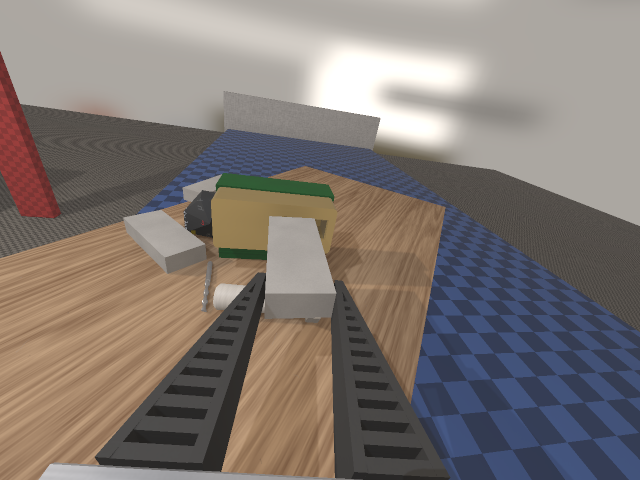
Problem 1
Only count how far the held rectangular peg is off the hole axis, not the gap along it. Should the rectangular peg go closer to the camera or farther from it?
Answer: Farther
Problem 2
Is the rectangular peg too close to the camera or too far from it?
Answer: Too close
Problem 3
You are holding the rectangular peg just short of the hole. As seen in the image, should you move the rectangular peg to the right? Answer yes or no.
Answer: Yes
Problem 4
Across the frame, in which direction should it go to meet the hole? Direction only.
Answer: right
